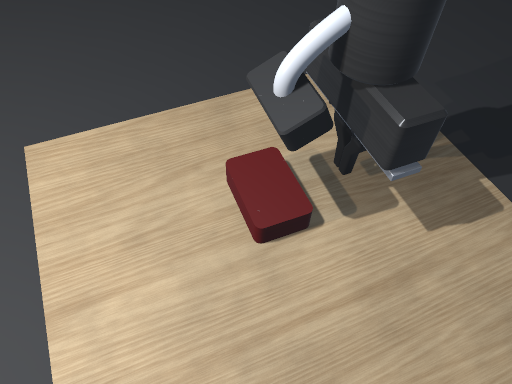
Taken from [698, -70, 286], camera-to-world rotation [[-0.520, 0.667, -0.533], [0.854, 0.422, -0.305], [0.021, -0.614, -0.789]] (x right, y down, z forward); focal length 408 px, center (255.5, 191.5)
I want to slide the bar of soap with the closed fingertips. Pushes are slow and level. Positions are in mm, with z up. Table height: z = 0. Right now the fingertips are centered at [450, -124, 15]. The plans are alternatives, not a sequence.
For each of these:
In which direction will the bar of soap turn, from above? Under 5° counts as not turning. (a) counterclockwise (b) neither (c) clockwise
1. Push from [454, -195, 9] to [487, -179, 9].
b
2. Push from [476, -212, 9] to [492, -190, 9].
b
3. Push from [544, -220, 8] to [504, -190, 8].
c
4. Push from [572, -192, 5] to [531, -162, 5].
a
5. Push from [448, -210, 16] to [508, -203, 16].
a
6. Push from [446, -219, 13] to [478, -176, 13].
c
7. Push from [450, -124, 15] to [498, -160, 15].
b
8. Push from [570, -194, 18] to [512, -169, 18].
b
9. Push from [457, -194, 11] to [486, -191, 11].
a
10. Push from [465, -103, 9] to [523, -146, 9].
c
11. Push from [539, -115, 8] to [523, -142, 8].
b
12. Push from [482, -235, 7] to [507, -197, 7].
a
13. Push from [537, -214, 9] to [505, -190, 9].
c
